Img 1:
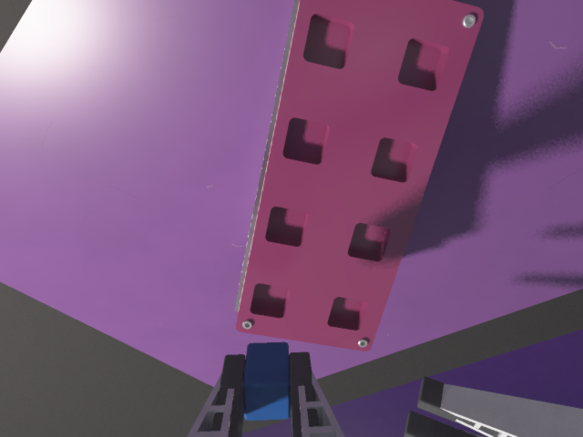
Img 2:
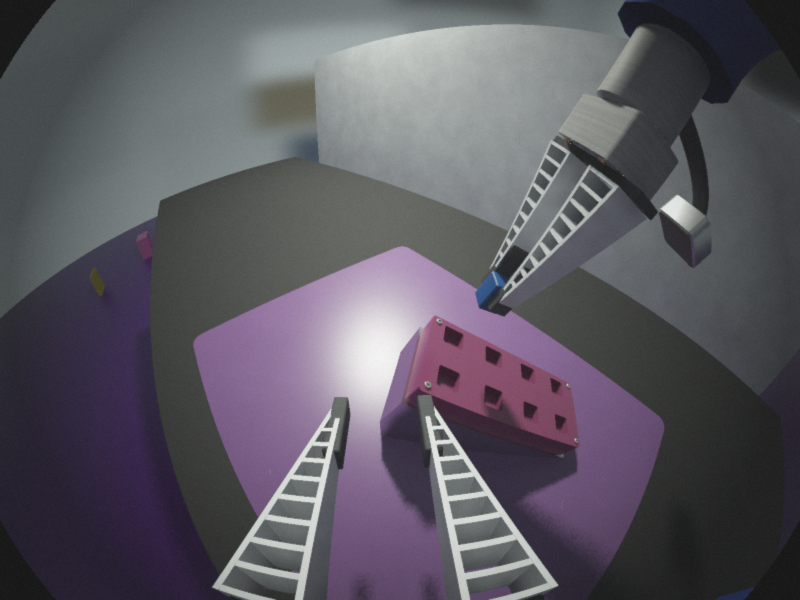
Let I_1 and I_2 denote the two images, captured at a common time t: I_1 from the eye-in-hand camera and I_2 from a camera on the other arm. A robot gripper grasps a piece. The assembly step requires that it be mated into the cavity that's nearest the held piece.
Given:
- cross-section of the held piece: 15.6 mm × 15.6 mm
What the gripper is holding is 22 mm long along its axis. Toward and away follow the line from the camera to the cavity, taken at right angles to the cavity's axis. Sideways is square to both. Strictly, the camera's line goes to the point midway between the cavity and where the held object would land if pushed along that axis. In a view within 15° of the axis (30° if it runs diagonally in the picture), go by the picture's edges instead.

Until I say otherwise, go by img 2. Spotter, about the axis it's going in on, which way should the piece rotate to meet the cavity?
Clockwise
